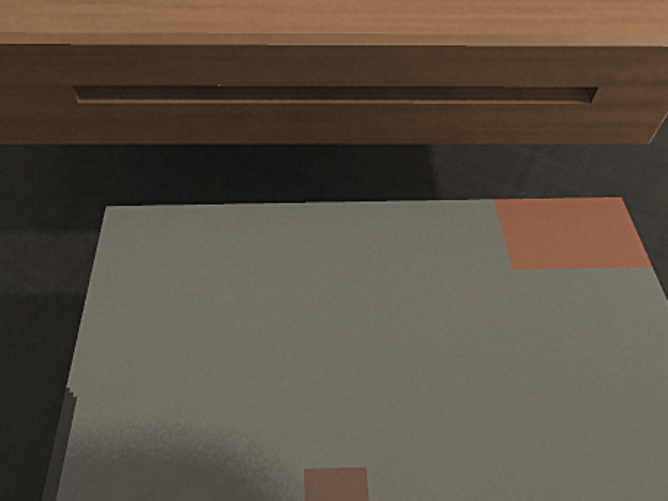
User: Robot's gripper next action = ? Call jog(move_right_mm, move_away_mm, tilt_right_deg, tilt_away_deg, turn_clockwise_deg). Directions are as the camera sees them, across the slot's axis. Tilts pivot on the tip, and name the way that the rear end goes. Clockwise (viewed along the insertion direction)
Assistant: jog(-2.3, -6.5, -1, 4, 0)
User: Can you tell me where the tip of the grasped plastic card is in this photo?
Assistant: (366, 203)
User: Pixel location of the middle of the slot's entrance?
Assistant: (336, 94)
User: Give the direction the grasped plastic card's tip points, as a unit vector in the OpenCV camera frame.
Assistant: [-0.03, -0.72, 0.69]
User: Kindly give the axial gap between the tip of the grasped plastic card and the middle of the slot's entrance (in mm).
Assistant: 9.7 mm
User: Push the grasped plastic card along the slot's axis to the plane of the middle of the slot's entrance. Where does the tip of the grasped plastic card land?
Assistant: (360, 133)
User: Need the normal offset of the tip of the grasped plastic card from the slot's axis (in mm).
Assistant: 7.0 mm
